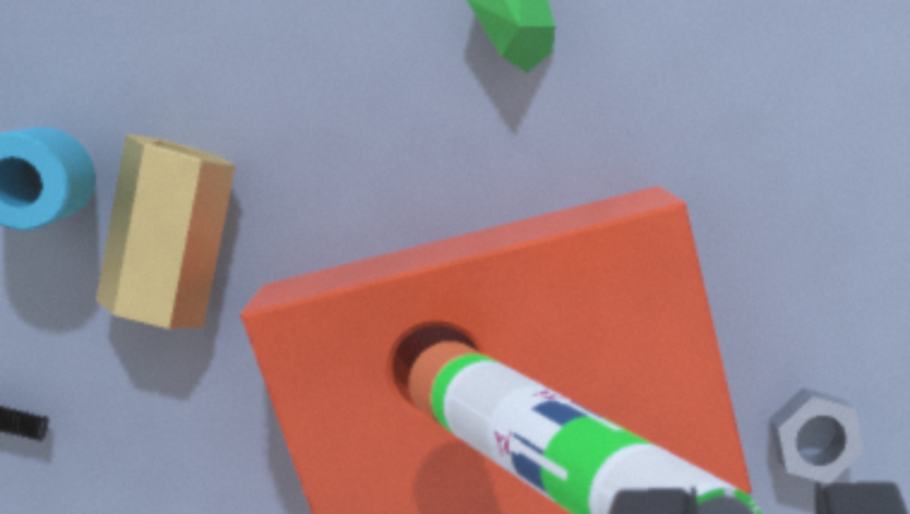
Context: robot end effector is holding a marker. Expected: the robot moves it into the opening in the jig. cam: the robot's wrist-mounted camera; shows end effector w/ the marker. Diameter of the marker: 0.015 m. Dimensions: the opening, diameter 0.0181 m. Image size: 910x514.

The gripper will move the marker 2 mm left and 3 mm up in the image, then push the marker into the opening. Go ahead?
Not yet. That move goes the wrong way. Swing the marker's rear end 20 degrees left, pivoting on its leading end. Shift the marker 2 mm left and 3 mm down in the image. Then push it straight in.

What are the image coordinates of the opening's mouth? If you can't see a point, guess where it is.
(438, 371)

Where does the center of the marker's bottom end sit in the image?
(446, 380)

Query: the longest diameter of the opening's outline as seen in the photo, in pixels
93 px

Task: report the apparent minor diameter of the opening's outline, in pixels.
88 px

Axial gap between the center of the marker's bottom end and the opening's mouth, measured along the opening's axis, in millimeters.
Hard to tell when looking along the axis: probably 11 to 40 mm. A look from the side would help.

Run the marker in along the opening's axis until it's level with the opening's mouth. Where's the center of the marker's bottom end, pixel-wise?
(446, 356)

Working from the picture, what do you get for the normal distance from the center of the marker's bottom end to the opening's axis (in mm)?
3 mm
